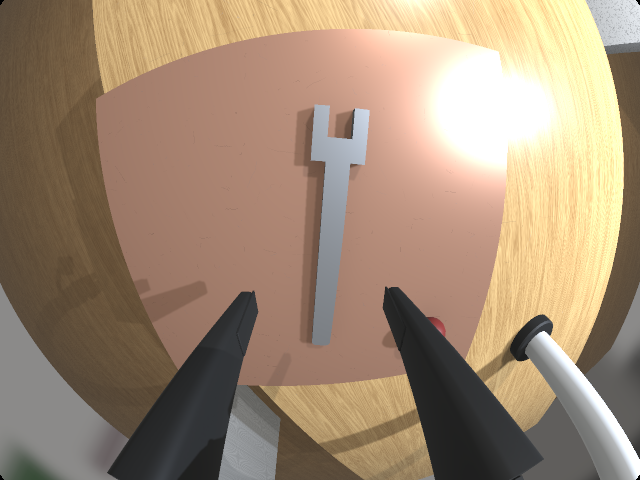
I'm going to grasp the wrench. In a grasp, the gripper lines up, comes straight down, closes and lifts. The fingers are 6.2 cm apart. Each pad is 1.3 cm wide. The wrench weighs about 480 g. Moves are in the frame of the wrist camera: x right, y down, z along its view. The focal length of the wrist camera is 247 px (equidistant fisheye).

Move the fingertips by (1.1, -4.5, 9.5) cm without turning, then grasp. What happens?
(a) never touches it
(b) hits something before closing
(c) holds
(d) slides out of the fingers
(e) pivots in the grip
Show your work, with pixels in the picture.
Open fingertips: (297, 222) and (369, 220)
Their height above the table: 0.7 cm
Way in: clear.
The fingers overlap it by 0.4 cm from their tips.
Width at the pads: 2.0 cm
Once gripped, the pads press on it about 5° from head-on.
Weight: about 480 g
Center of mass: (331, 233), 1.1 cm horizontally from the middle of where it's gripped
The pads can hold that.
Answer: c
